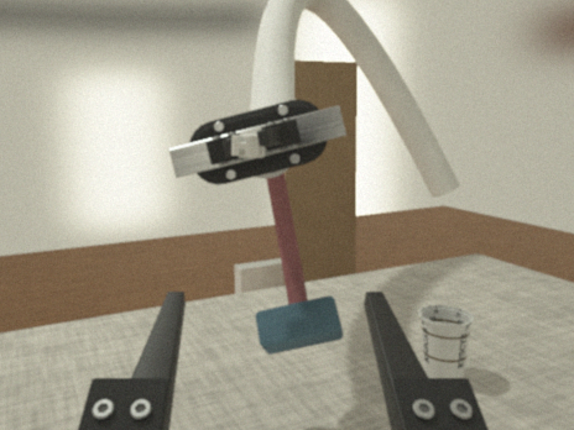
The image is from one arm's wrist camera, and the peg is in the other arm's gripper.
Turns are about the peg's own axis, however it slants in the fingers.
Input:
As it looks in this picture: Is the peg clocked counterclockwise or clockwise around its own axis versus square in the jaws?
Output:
Clockwise
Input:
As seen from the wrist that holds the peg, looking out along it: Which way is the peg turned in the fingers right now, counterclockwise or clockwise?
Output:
Counterclockwise
